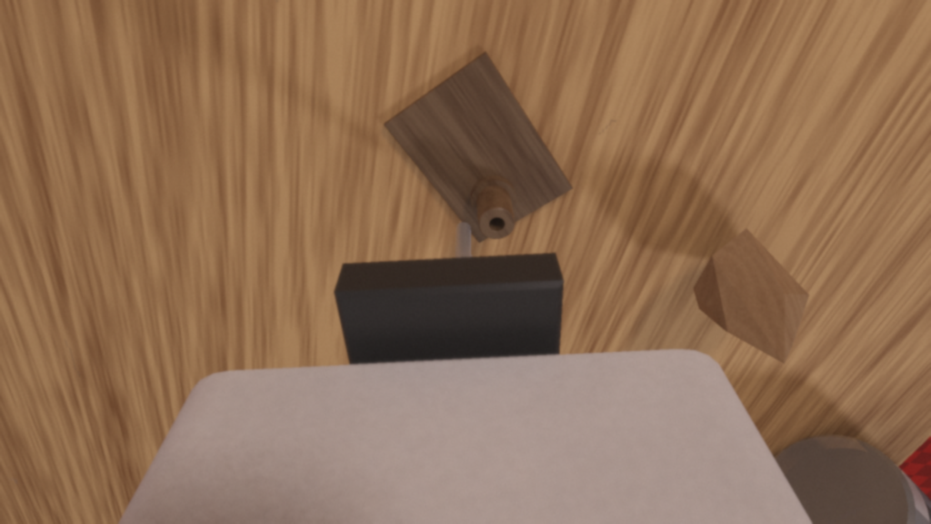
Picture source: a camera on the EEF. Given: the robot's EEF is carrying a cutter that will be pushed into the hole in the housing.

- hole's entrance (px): (496,224)
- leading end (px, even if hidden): (463,227)
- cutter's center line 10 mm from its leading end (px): (463,243)
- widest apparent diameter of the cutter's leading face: 12 px
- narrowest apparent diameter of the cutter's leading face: 10 px
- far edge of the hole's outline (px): (497,231)
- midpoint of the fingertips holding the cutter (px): (465,301)
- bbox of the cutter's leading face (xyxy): [457, 222, 469, 232]
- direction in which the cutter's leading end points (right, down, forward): [0.00, -0.55, 0.83]
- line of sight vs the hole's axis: 31°
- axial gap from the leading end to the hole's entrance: 0 mm
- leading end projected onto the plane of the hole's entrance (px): (463,227)
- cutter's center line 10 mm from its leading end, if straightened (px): (464,244)
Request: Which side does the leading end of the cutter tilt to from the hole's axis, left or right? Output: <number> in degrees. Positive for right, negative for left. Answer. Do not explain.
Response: 1
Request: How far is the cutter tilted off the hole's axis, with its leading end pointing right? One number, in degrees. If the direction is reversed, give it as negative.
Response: 1
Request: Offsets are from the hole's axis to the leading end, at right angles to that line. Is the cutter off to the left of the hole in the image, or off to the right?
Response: It's off to the left.
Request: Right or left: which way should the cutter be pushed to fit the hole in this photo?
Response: It should be pushed to the right.
